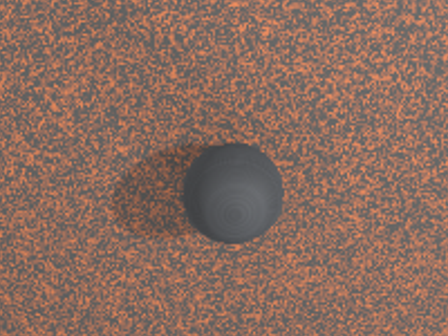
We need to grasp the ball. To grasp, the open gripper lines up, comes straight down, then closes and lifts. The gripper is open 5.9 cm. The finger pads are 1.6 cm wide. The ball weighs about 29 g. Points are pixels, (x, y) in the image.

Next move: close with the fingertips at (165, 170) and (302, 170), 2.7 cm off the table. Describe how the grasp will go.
It's held firmly, and lifts cleanly.
